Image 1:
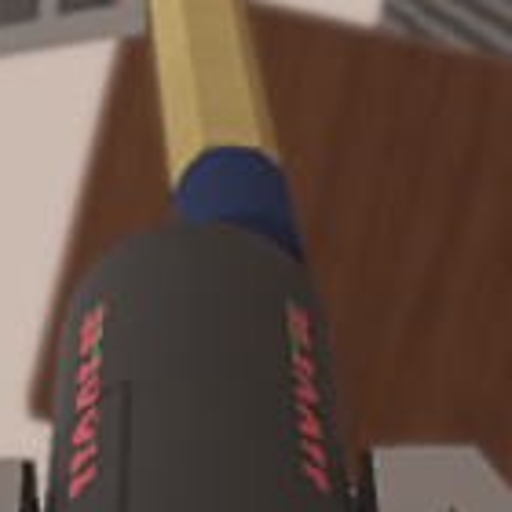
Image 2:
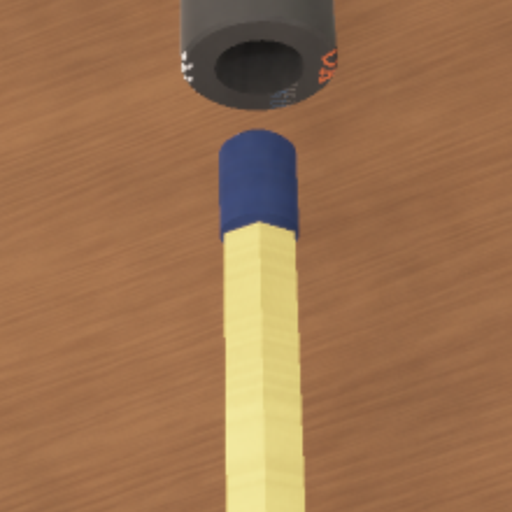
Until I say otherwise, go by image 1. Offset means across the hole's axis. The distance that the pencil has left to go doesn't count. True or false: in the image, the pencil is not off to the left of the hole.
True
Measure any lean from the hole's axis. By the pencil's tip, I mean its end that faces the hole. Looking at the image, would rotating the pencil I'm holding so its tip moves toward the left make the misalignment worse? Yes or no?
No
